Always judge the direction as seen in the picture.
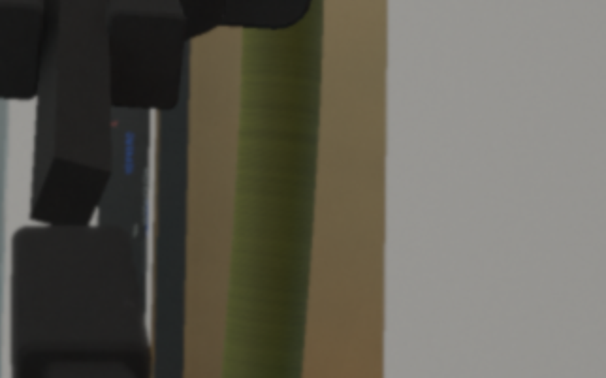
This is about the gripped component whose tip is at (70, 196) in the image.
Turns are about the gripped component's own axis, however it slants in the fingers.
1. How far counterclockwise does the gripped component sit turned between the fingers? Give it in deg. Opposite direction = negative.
-14

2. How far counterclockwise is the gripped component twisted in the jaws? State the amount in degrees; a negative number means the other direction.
-14
